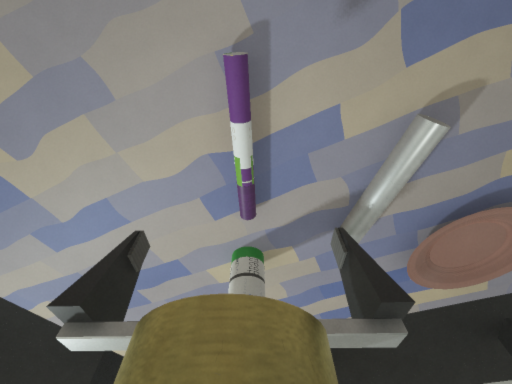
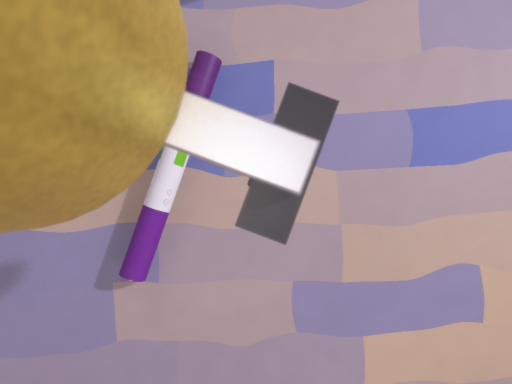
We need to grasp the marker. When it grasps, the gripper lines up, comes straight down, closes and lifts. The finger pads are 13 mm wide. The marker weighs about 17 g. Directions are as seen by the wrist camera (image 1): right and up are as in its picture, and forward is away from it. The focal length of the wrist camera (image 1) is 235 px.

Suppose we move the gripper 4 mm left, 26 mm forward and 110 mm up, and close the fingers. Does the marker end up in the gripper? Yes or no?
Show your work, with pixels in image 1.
Open fingertips: [159, 66] and [313, 63]
Their height above the table: 7 mm
Way in: clear.
The fingers overlap it by 9 mm from their tips.
Width at the pads: 15 mm
Once gripped, the pads press on it head-on.
Weight: about 17 g
Center of mass: [243, 151], 64 mm horizontally from the middle of where it's gripped
The pads can hold that.
Answer: Yes
